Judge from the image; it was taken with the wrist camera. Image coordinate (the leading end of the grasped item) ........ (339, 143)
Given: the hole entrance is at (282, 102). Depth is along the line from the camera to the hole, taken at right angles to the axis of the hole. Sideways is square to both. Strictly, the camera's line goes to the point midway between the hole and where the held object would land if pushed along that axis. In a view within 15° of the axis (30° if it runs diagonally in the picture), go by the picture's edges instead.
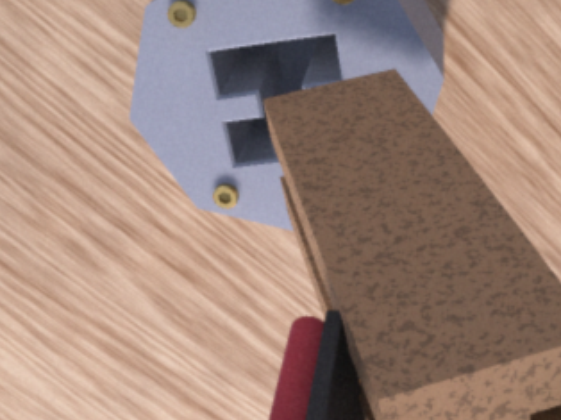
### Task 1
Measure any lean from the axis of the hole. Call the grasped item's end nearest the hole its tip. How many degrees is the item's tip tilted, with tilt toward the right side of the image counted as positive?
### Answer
-16°
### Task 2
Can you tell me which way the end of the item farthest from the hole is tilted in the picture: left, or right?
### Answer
Right
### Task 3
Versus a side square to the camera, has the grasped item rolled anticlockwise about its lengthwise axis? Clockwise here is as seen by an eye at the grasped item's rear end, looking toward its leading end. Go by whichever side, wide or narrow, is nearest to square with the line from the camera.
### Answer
No
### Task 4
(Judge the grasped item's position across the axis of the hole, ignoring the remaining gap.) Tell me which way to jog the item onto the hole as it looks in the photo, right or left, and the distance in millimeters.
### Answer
Left, 14.7 millimeters
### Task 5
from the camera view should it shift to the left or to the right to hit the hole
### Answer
to the left
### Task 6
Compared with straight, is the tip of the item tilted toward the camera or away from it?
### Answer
The tip is tilted 7° away from the camera.
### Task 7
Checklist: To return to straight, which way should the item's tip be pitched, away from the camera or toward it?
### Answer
The tip should be pitched 7° toward the camera.
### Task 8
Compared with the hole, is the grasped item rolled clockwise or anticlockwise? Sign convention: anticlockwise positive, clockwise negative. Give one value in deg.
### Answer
0
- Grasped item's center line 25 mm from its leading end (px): (368, 197)
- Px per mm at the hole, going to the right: 4.3
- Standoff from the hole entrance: 20.3 mm
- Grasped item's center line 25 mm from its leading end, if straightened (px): (326, 202)
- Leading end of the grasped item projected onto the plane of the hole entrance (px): (348, 104)
